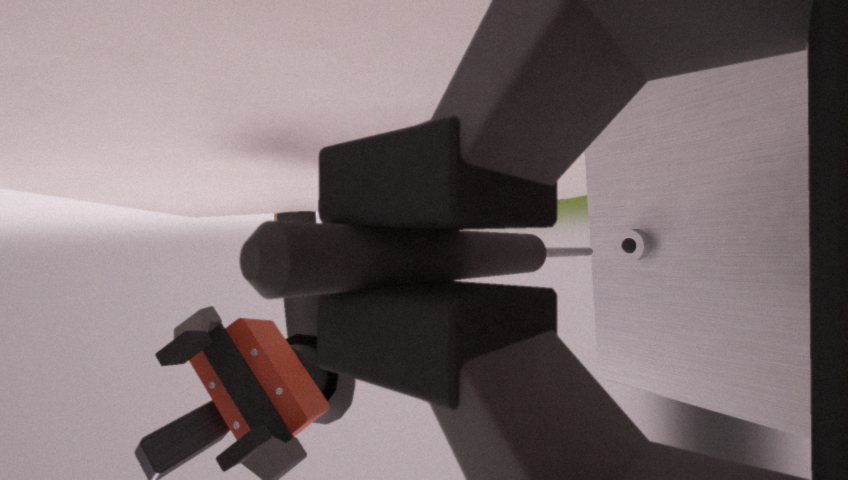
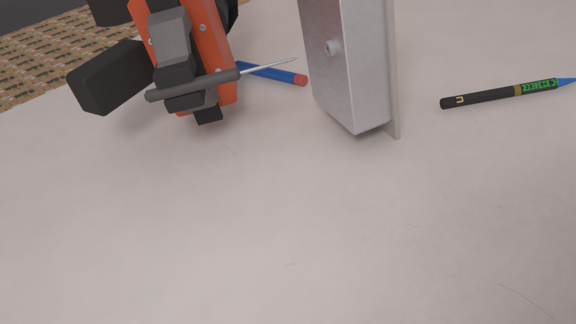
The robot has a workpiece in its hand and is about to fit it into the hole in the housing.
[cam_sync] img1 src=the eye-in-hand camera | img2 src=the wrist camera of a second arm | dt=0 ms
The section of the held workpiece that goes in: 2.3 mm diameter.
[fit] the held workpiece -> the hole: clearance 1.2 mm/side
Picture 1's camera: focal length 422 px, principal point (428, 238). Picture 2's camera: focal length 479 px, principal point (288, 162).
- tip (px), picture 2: (298, 57)
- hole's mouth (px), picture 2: (327, 49)
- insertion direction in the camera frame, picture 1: [0.85, -0.06, 0.53]
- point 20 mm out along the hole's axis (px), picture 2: (298, 59)
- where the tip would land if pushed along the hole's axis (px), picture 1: (632, 246)
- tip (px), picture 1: (592, 251)

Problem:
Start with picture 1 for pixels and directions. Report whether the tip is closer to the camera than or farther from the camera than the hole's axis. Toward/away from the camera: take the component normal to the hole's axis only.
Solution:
closer
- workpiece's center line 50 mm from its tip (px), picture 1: (503, 253)
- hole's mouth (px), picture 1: (628, 245)

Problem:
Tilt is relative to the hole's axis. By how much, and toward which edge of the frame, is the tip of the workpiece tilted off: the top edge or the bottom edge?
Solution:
2° toward the bottom edge
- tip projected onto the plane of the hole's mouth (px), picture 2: (326, 48)
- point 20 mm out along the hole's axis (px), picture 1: (586, 250)

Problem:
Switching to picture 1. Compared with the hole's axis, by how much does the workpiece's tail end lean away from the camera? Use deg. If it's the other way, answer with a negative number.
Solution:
-19

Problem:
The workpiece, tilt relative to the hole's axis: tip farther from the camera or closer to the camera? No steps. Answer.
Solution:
farther
